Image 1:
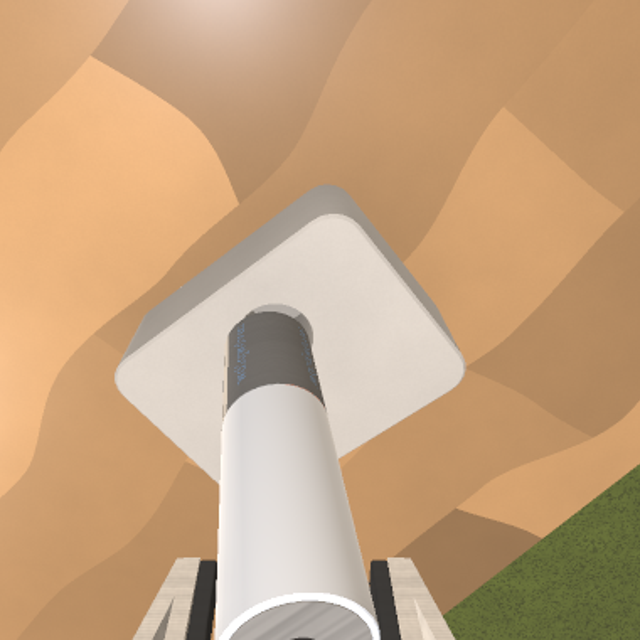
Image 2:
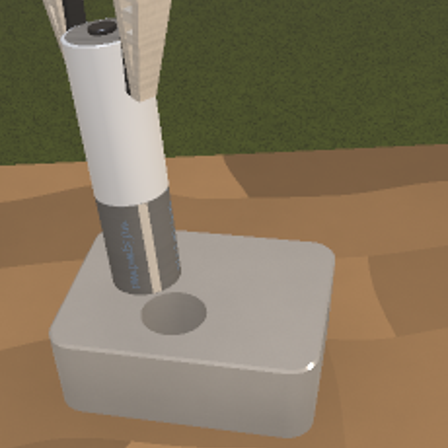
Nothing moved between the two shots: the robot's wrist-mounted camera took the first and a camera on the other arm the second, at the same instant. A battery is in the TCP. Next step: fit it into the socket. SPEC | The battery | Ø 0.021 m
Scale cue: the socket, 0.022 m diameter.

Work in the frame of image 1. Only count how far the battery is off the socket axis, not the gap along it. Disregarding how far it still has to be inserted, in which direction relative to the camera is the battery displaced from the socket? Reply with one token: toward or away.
toward
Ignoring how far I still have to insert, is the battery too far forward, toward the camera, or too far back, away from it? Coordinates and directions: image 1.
It's too far forward.
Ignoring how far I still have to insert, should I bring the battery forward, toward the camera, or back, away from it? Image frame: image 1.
I should bring it back.
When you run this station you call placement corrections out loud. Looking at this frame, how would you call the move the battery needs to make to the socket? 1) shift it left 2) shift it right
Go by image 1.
2
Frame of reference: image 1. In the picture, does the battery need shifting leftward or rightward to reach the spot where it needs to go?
It needs shifting rightward.
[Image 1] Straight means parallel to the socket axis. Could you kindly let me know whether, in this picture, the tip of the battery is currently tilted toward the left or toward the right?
The tip is tilted toward the left.
